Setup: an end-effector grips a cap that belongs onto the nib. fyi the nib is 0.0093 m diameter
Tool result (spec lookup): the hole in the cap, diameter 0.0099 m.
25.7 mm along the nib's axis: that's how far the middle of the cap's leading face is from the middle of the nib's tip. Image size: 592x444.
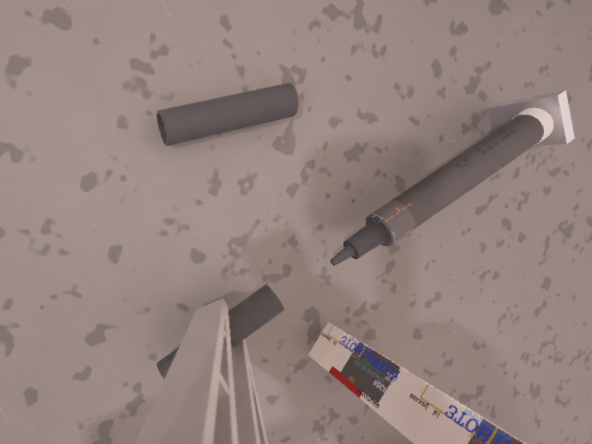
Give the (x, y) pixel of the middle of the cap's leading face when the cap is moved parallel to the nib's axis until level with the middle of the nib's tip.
[329, 259]
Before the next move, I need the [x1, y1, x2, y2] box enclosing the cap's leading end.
[265, 284, 285, 309]
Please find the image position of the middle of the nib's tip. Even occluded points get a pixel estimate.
[332, 262]
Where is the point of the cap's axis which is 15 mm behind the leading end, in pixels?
[242, 320]
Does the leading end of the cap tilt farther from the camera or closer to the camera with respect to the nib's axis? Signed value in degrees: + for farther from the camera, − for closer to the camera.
-6
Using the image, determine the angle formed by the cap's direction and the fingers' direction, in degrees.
77
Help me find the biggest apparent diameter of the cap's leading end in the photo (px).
32
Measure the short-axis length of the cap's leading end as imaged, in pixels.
3
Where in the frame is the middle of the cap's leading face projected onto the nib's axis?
[277, 300]
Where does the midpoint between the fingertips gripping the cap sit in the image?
[221, 325]
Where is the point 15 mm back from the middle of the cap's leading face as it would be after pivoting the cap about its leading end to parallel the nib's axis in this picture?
[242, 319]
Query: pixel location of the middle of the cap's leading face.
[275, 296]
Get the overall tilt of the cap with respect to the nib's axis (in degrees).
6
